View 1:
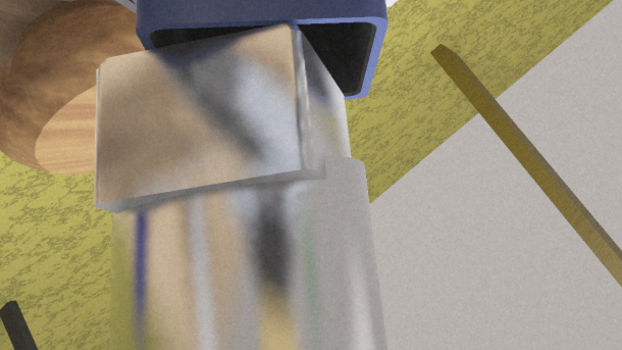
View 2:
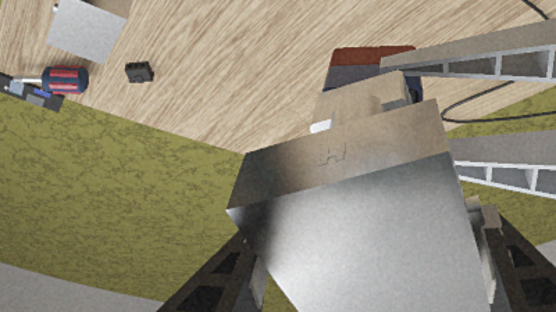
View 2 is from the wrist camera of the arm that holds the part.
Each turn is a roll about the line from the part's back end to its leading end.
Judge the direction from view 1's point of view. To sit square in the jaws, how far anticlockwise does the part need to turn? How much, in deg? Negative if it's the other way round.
-16
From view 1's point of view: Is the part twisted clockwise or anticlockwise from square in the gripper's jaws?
Anticlockwise
